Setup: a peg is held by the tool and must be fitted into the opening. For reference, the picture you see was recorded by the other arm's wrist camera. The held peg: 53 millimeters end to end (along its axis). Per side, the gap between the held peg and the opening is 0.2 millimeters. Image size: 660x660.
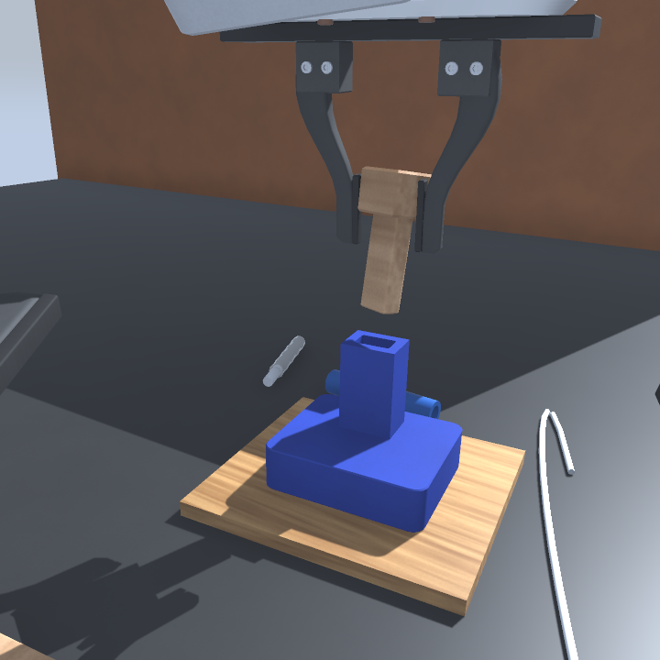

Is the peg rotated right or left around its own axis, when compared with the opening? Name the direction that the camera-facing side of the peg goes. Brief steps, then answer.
Across its lower end, its midline runs from (372, 310) to (386, 309)
Matched to the opening, that would run from (375, 311) to (382, 308)
So it's rolled about 27° left
=> Left
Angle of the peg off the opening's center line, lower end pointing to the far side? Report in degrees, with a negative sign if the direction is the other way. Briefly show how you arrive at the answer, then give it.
If it were straight, the peg would be seen about 71° from end-on
It's seen about 78° from end-on
Its top leans 78 - 71 = 7° to the far side, so its lower end points to the near side
=> -7
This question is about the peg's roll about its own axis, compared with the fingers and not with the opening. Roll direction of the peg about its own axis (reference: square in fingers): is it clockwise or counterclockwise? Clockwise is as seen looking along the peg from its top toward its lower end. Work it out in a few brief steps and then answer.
Across its lower end, its midline runs from (372, 310) to (386, 309)
Square in the fingers, that would run from (375, 311) to (382, 308)
So it's rolled about 27° clockwise
=> Clockwise
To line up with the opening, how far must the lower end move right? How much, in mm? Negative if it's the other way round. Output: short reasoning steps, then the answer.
Lower end at (379, 309), opening at (375, 341)
Gap along the axis ≈ 12.4 mm
Pushed straight in, it lands at (377, 339)
Its miss has a component of 2.4 px right
Scale that way ≈ 2.54 px/mm
Offset = 2.4 / 2.54 = 0.9 mm
=> -0.9
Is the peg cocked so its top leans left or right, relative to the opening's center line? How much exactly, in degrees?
6 degrees right
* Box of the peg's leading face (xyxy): [361, 305, 397, 314]
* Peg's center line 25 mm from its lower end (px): (388, 245)
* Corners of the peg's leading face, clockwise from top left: (361, 306), (375, 305), (397, 313), (383, 314)
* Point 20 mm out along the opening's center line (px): (377, 292)
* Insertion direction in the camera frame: [-0.02, 0.93, 0.36]
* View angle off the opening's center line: 68 degrees
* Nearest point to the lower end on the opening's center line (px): (376, 311)
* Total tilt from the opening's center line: 9 degrees
